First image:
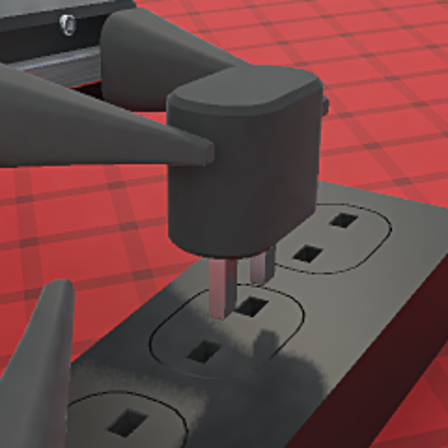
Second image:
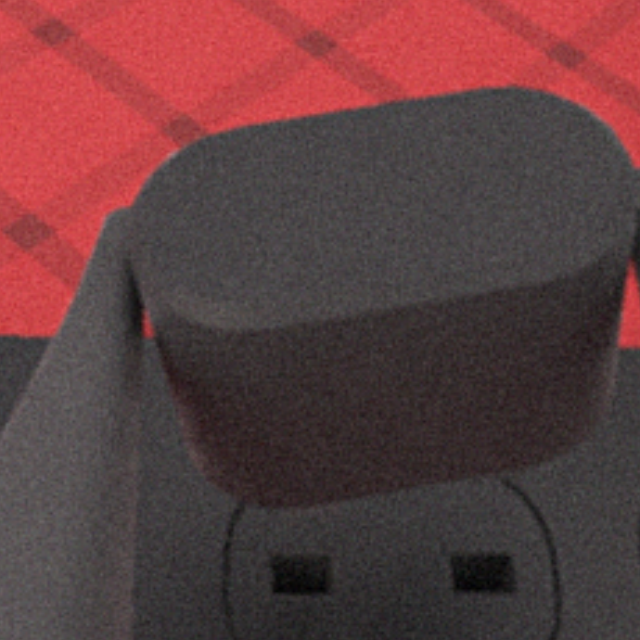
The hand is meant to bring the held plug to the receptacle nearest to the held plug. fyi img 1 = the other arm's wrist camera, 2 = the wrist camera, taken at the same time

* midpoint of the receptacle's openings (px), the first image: x=228, y=328
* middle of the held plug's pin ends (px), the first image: x=243, y=296
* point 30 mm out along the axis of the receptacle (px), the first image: x=218, y=222
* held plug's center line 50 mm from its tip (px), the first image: x=249, y=89
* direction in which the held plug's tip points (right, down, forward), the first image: [-0.05, 0.89, 0.45]
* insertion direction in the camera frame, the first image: [0.03, 0.82, 0.57]
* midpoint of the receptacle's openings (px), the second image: x=393, y=572
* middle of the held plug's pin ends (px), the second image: x=405, y=484
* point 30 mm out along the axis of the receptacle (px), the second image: x=427, y=439
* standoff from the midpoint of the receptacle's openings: 11 mm
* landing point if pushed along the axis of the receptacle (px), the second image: x=394, y=531
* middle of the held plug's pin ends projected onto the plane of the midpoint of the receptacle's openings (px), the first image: x=246, y=334
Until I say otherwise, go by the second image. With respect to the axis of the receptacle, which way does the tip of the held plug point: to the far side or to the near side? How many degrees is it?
far side, 2 degrees
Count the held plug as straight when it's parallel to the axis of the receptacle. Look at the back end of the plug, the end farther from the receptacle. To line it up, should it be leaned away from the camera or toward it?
Away
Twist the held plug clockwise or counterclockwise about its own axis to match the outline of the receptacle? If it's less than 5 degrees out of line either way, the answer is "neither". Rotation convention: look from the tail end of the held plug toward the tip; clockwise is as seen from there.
clockwise
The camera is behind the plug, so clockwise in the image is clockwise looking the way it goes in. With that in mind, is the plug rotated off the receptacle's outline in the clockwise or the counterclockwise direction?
It's rotated off in the counterclockwise direction.
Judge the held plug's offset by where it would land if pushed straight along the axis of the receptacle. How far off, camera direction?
6 mm too far from the camera.
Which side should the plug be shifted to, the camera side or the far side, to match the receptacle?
The camera side, 6 mm.
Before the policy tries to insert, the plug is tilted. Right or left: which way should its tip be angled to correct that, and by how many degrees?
Left, 9 degrees
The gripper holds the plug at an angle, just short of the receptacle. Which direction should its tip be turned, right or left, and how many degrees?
Left, 9 degrees
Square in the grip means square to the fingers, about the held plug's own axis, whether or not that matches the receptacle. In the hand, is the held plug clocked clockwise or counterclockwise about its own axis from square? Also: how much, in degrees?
counterclockwise, 7 degrees
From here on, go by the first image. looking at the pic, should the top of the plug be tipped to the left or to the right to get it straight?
left
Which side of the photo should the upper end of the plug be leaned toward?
The left.
